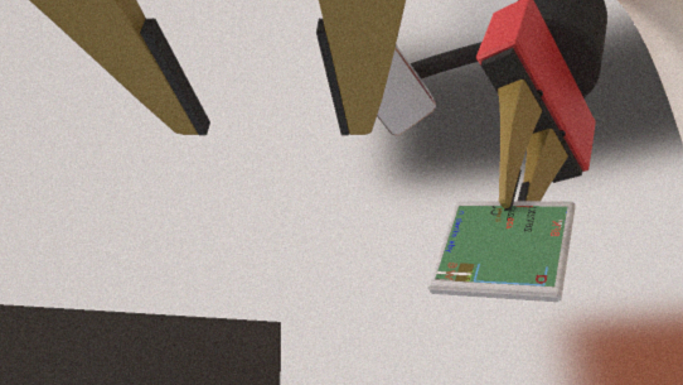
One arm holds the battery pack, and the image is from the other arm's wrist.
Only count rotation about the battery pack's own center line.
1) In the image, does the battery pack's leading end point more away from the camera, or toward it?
toward

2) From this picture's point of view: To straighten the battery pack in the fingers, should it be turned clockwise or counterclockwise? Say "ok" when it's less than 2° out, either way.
counterclockwise
